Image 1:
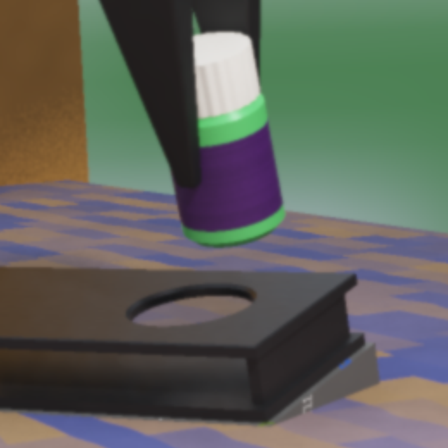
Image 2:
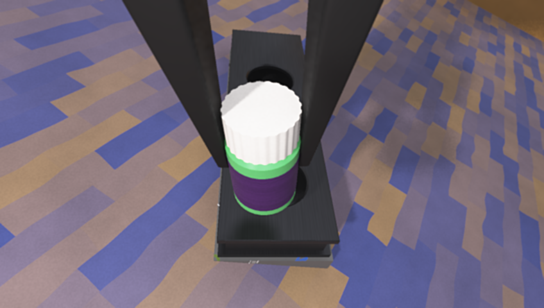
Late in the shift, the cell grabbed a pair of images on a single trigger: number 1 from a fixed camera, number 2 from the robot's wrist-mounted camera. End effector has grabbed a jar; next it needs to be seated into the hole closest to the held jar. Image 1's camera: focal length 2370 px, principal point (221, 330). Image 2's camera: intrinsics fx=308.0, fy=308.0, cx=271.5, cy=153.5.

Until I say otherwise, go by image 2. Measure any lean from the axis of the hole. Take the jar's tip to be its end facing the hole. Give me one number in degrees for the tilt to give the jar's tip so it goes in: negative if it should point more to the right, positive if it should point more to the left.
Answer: +7°

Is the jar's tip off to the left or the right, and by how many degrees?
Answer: The right, 7°

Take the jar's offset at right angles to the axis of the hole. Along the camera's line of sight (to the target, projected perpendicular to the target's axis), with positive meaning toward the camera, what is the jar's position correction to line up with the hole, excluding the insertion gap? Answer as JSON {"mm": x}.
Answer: {"mm": -21.6}

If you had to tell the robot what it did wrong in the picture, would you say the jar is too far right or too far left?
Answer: I'd say it's too far left.

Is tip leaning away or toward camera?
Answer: away

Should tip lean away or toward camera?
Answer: toward
